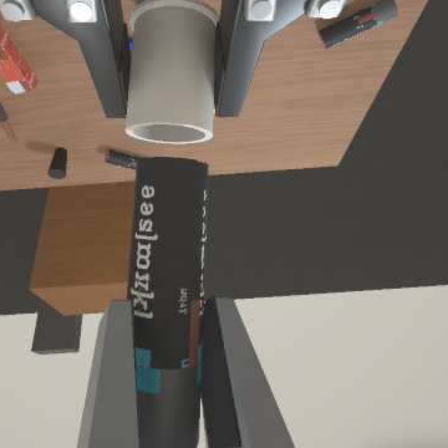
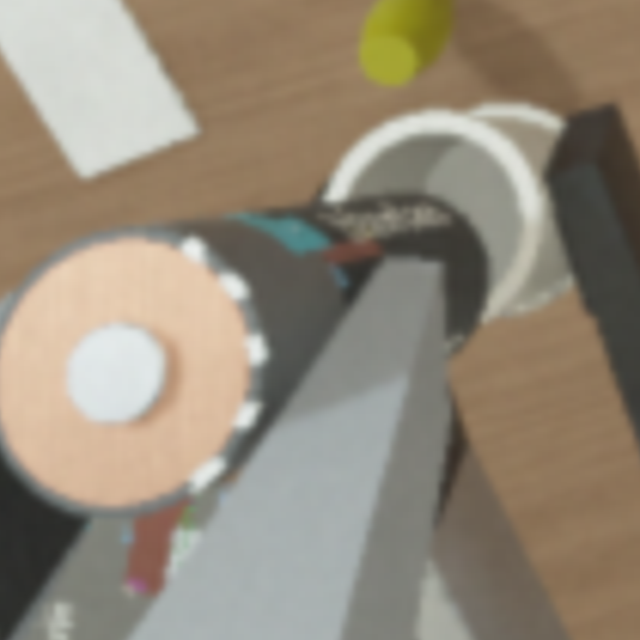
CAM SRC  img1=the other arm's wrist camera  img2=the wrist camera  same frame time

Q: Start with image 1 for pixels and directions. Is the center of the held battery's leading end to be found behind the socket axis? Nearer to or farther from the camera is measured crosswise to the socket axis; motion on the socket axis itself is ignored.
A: No
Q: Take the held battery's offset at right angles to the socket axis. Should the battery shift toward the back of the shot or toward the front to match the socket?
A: Toward the back
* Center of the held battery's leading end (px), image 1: [172, 162]
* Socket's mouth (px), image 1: [169, 134]
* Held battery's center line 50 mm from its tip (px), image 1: [162, 349]
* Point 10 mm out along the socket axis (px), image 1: [167, 165]
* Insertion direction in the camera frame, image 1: [0.05, -0.98, 0.19]
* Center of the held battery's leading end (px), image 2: [403, 282]
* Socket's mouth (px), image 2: [431, 224]
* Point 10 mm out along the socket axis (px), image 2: [407, 229]
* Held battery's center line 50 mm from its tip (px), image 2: [230, 337]
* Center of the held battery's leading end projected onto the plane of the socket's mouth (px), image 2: [427, 275]
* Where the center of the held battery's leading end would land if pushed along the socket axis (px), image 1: [174, 129]
